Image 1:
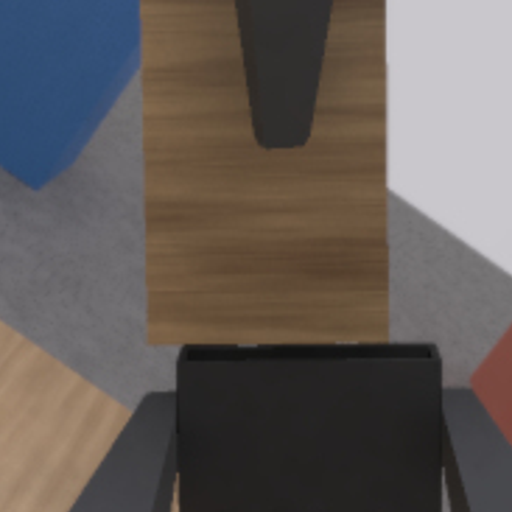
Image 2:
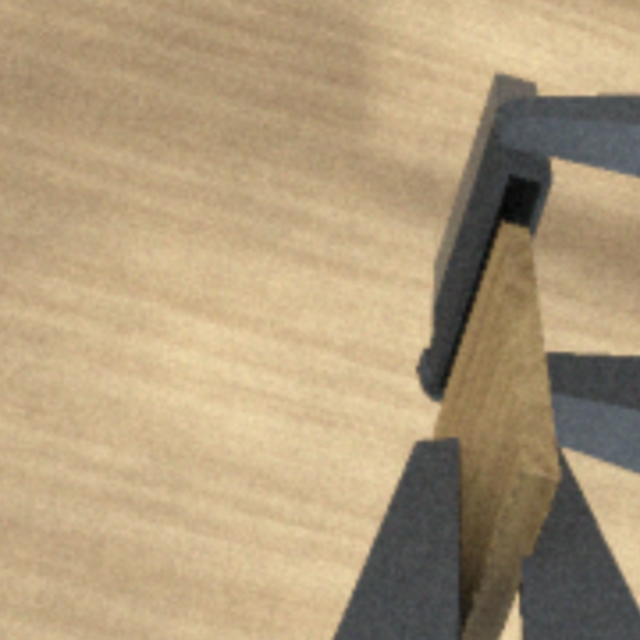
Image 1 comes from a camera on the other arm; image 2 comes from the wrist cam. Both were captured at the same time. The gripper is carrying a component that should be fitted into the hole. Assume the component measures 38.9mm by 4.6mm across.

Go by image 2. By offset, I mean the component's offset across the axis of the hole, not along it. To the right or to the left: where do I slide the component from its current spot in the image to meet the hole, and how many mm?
To the right, 2 mm
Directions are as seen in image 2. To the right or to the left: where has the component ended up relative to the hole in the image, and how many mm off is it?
To the left, 2 mm
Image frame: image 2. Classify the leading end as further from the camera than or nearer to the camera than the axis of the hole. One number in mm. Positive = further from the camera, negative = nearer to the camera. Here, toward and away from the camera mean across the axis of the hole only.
6
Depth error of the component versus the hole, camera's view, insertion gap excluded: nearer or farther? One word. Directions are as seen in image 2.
farther
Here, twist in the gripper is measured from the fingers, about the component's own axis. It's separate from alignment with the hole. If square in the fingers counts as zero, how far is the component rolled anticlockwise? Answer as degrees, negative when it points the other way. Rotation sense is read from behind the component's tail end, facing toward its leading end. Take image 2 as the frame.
-18
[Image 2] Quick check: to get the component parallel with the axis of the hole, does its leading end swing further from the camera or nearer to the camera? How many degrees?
0°
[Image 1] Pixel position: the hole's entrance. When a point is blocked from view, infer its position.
(308, 353)
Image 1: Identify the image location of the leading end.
(268, 339)
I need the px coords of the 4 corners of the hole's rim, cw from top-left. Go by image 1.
(189, 348), (427, 345), (432, 357), (185, 361)
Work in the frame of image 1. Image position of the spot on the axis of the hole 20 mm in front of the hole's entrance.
(307, 232)
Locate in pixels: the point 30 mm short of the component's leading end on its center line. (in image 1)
(266, 157)
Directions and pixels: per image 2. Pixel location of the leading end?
(480, 331)
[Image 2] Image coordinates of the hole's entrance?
(489, 288)
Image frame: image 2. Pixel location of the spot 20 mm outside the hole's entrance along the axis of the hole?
(492, 356)
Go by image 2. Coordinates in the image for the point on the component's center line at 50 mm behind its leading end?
(487, 549)
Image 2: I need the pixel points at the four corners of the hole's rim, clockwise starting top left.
(509, 174), (543, 183), (470, 396), (438, 388)
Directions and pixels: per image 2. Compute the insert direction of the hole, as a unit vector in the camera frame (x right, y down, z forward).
[0.00, -0.30, 0.95]
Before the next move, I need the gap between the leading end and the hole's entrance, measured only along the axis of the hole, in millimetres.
2 mm
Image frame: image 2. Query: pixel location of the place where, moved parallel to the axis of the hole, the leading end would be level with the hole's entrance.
(480, 323)
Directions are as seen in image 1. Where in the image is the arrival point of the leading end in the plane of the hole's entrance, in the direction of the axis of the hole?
(269, 354)
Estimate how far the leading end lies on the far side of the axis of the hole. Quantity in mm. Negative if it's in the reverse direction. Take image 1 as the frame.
0
